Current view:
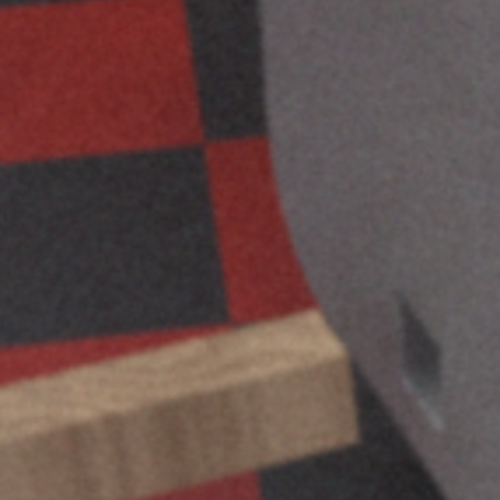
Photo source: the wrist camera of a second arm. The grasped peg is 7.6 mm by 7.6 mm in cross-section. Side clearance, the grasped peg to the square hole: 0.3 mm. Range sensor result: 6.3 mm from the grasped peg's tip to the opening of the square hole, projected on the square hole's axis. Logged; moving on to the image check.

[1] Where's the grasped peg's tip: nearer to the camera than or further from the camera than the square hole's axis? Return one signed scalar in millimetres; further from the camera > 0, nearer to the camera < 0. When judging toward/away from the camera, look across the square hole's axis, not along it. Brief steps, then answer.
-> Tip at [337, 375], square hole at [419, 361]
Gap along the axis ≈ 6.3 mm
Pushed straight in, it lands at [414, 354]
Its miss has a component of 2.7 px further from the camera
Scale that way ≈ 3.86 px/mm
Offset = 2.7 / 3.86 = 0.7 mm
=> +0.7
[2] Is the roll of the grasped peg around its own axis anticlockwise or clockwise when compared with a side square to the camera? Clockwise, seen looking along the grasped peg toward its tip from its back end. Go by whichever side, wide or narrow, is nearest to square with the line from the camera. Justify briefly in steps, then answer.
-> Across its tip, its midline runs from [332, 332] to [342, 417]
Square to the camera, that would run from [325, 327] to [349, 423]
So it's rolled about 31° clockwise
=> Clockwise
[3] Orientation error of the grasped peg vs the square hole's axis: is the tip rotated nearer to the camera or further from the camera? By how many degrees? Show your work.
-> Tip at [337, 375]
20 mm back along its center line: [80, 440]
If it were straight, that would be at [83, 444]
The difference has a component of 2.3 px further from the camera
At about 2.32 px/mm, that's 2.3 / 2.32 = 1.0 mm
Its back end leans asin(1.0 / 20) = 3° that way, so its tip points nearer to the camera
=> 3° nearer
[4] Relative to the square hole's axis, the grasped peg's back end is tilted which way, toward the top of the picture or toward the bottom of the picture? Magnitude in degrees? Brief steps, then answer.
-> Tip at [337, 375]
20 mm back along its center line: [80, 440]
If it were straight, that would be at [83, 444]
The difference has a component of 4.6 px toward the top of the picture
At about 13.6 px/mm, that's 4.6 / 13.6 = 0.3 mm
Its back end leans asin(0.3 / 20) = 1° that way, so its tip points toward the bottom of the picture
=> 1° up
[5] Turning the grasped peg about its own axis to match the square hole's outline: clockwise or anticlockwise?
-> Clockwise
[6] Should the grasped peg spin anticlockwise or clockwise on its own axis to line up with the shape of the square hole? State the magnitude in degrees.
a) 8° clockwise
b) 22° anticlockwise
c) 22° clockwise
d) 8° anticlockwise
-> a
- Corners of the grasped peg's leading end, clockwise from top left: [317, 310], [348, 354], [358, 441], [327, 395]
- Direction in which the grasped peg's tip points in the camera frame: [0.93, -0.24, 0.27]
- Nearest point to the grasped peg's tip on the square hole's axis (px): [341, 382]
